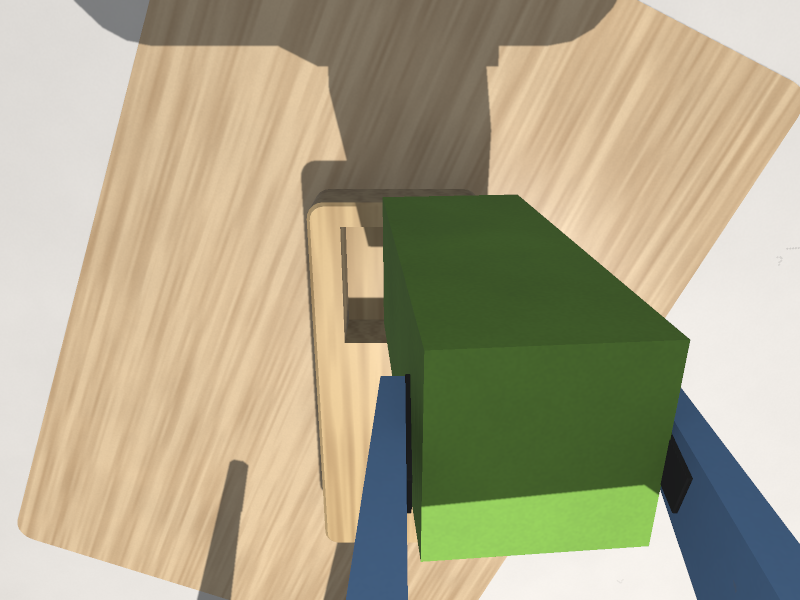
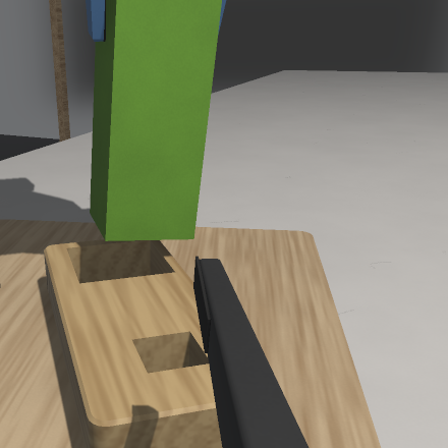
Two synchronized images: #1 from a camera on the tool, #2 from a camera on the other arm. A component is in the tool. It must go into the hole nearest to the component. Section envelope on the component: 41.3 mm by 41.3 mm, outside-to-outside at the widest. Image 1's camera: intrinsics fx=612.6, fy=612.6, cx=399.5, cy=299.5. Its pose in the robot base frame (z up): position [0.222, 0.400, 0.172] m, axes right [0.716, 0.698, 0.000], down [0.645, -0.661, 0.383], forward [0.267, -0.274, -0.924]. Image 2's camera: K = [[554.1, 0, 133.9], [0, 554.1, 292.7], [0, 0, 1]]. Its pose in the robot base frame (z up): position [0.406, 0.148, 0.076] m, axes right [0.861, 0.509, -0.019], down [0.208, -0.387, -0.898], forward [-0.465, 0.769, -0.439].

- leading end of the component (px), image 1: (448, 260)
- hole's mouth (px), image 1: (404, 287)
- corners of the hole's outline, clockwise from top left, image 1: (340, 226), (469, 226), (464, 343), (344, 343)
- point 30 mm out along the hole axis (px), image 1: (405, 324)
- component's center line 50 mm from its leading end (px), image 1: (482, 327)
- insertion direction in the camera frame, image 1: [0.00, -0.38, 0.92]
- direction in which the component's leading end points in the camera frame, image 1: [-0.09, -0.38, 0.92]
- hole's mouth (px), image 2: (117, 259)
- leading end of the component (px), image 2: (139, 225)
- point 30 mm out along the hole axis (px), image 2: (115, 196)
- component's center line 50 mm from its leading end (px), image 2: (147, 117)
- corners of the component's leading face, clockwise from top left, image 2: (89, 213), (167, 212), (194, 239), (105, 241)
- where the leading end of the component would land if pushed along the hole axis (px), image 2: (139, 246)
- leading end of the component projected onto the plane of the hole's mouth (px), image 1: (446, 250)

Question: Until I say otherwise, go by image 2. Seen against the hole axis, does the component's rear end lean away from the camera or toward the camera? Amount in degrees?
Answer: away, 1.2°

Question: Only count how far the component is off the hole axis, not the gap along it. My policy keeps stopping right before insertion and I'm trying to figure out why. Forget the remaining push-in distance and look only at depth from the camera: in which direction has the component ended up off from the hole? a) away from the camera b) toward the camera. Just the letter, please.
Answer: a

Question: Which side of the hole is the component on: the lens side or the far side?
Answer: the far side

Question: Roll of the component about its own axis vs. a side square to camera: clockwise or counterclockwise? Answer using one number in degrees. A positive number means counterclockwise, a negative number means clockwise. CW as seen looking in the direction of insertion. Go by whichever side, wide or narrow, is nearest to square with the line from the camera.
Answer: 15.5

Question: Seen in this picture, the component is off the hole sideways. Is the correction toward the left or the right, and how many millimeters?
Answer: Toward the left, 10.5 mm

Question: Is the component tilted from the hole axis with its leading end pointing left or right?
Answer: left

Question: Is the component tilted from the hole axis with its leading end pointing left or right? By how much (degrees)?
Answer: left, 4.9°

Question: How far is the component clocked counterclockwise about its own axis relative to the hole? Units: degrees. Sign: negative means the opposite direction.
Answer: 0.0
